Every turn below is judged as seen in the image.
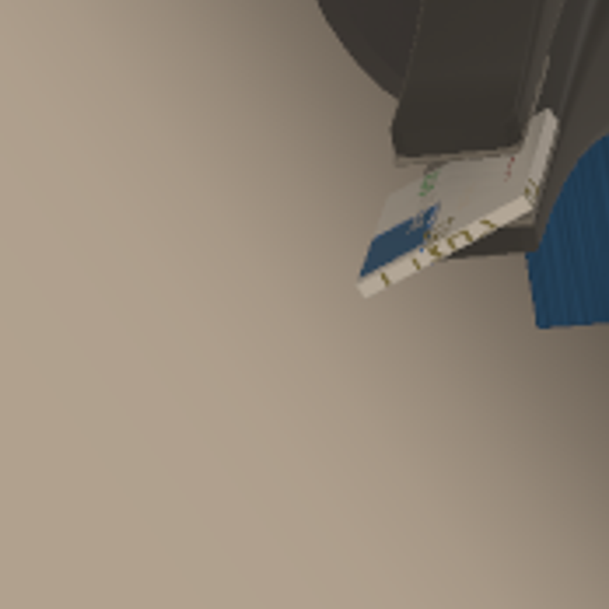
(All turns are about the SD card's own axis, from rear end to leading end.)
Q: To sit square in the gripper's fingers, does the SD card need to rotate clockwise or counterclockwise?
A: Clockwise
